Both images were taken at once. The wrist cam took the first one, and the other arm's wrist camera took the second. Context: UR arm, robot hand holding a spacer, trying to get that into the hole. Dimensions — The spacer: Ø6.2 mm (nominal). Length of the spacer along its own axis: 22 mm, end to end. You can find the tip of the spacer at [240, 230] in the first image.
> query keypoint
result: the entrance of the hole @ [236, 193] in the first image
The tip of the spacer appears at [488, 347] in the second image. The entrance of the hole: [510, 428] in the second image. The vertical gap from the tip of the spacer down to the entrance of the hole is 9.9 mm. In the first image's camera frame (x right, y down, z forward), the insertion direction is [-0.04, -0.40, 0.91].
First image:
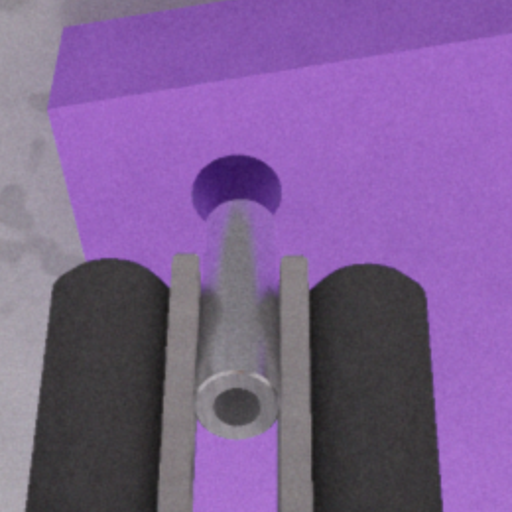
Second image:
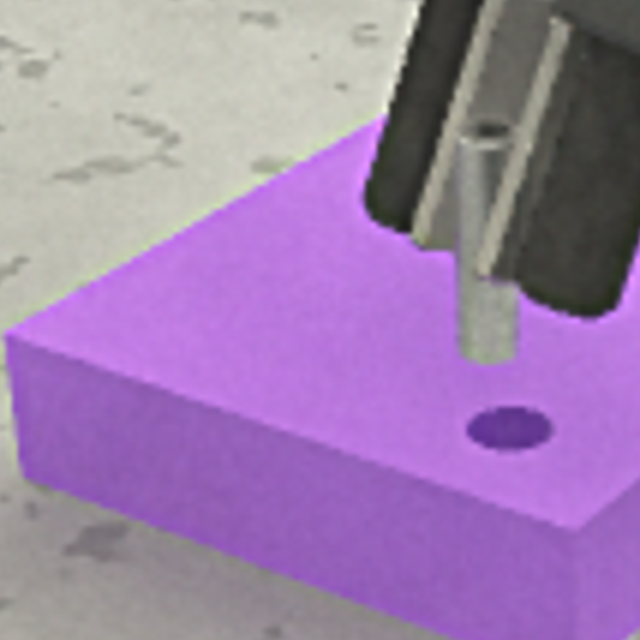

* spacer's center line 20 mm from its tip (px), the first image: [237, 384]
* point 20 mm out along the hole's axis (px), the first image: [243, 329]
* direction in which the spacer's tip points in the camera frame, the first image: [0.00, -0.39, 0.92]
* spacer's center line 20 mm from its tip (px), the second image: [489, 154]
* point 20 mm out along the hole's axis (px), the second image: [506, 240]
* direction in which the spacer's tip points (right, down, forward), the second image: [-0.03, 0.84, 0.55]
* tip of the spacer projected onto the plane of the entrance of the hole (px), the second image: [490, 438]
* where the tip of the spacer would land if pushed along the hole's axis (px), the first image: [237, 169]
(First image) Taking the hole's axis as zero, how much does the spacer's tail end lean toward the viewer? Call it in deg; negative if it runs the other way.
0.6
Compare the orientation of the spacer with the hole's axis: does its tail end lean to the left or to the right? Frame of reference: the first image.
left
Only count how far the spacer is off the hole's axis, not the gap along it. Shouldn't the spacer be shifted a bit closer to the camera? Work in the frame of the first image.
No
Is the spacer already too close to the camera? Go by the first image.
Yes
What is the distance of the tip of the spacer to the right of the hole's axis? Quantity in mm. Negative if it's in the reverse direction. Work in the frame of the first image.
0.2
